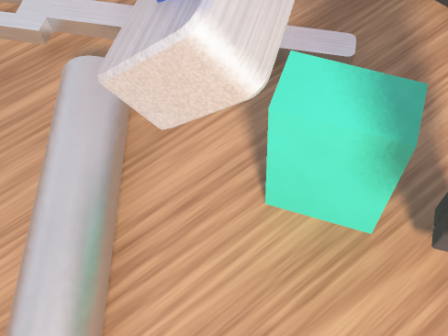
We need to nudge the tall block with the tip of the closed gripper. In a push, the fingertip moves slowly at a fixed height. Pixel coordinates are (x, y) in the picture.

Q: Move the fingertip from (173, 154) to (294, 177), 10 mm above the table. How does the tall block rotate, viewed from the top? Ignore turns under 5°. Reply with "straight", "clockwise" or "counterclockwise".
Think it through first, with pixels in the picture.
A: In the picture, it goes mostly right.
The center of mass is at (335, 152). Projected to the push's height, it's at (327, 182).
The push's line passes through the center of mass.
Pushing right, through the center of mass, slides it with almost no turn.
Answer: straight
